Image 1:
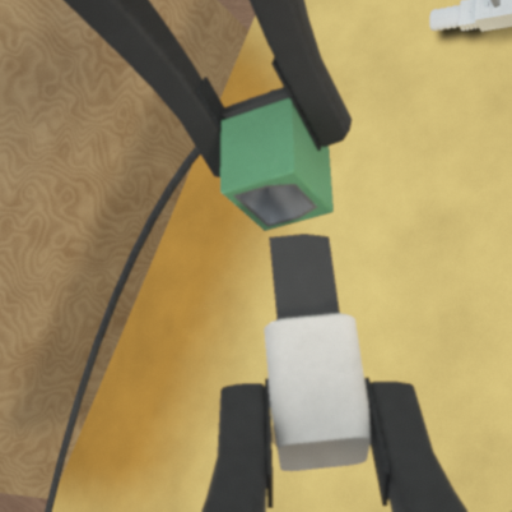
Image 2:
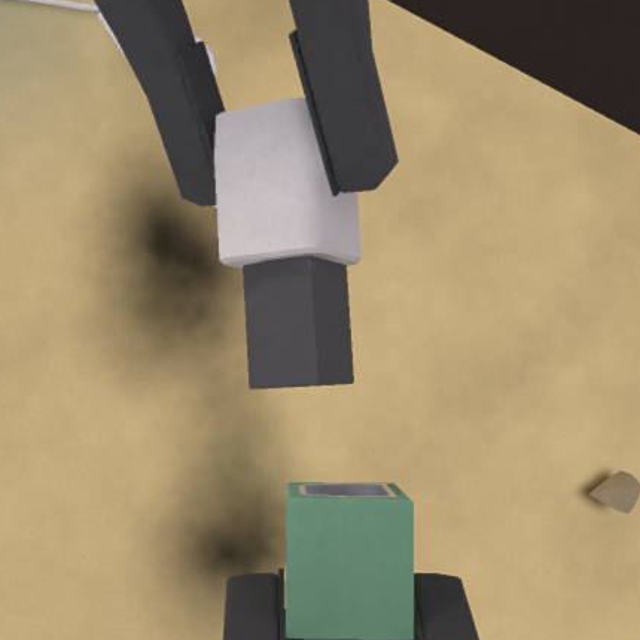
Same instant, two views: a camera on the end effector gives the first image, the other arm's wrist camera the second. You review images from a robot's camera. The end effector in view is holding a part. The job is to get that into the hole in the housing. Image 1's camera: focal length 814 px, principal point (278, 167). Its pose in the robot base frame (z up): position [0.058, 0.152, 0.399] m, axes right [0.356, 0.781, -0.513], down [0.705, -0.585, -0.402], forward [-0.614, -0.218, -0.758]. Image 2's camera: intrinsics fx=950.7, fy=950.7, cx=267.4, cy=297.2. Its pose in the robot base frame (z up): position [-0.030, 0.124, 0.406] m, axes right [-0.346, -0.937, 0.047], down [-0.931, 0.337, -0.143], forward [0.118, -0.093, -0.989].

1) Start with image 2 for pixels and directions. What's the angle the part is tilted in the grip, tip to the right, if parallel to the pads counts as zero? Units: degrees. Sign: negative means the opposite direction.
4
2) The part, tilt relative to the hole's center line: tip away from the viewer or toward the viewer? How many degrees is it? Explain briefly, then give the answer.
If it were straight, the part would be seen about 89° from end-on
It's seen about 90° from end-on
Its rear end leans 90 - 89 = 1° away from the viewer, so its tip points toward the viewer
So: Toward, 1°
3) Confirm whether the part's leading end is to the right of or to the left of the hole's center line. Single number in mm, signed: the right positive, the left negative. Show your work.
Tip at (299, 386), hole at (345, 490)
Gap along the axis ≈ 15.2 mm
Pushed straight in, it lands at (299, 494)
Its miss has a component of 46.1 px to the left
Scale that way ≈ 6.91 px/mm
Offset = 46.1 / 6.91 = 6.7 mm
So: -6.7
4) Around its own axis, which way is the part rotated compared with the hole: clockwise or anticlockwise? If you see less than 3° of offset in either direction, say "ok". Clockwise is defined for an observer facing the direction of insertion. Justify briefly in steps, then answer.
Across its tip, its midline runs from (264, 388) to (337, 384)
Matched to the hole, that would run from (259, 389) to (340, 384)
So it's rolled about 25° clockwise
So: Clockwise
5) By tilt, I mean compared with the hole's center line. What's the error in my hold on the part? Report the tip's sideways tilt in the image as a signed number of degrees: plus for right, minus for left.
4°
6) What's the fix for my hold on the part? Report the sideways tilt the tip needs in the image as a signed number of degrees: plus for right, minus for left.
-4°
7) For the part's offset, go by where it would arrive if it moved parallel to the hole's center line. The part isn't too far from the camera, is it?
No, it isn't.
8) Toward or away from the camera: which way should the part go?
Away from the camera
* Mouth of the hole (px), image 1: (278, 203)
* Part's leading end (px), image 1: (299, 250)
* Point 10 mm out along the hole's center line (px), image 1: (279, 245)
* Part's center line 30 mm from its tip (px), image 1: (317, 401)
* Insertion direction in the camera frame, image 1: [-0.02, -0.84, 0.55]
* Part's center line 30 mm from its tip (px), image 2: (287, 181)
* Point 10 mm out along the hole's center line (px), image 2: (345, 421)
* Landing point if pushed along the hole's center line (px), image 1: (296, 184)
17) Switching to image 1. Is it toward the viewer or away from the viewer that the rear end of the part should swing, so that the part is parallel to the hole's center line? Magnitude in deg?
0°
